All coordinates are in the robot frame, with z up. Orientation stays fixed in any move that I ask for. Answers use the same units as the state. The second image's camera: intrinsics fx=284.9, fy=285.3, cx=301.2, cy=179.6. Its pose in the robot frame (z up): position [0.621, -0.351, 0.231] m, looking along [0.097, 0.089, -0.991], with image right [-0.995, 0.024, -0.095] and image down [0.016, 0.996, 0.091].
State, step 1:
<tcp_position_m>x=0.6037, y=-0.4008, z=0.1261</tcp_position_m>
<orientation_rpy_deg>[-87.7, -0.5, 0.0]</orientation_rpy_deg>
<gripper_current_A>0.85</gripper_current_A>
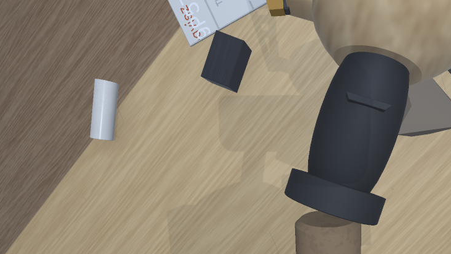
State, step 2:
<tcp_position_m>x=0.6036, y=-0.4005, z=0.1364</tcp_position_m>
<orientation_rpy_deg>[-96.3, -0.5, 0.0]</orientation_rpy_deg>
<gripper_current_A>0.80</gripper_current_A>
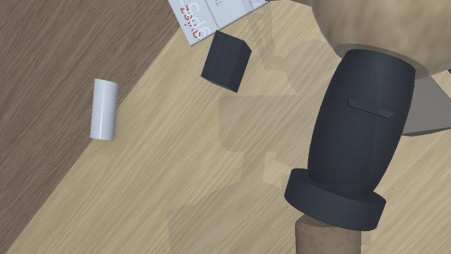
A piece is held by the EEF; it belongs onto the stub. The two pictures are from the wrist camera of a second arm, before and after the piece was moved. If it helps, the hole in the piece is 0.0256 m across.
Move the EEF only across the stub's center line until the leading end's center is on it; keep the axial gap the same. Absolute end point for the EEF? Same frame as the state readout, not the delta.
x=0.6046, y=-0.4011, z=0.1295
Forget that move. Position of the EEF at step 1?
x=0.6037, y=-0.4008, z=0.1261
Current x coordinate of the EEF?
0.6036 m
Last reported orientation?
[-96.3, -0.5, 0.0]
